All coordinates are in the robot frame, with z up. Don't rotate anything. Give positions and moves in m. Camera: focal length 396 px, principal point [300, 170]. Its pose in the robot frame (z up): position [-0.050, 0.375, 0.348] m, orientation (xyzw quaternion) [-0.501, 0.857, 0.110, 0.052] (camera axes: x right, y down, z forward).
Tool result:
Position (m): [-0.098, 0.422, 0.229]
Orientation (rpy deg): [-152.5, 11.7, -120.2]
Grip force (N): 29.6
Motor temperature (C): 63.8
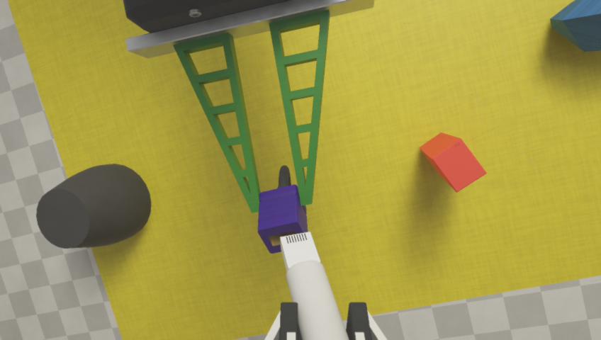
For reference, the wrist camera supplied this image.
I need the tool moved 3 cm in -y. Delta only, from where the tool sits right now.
[0.000, -0.030, 0.000]

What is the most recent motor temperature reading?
63.8 C
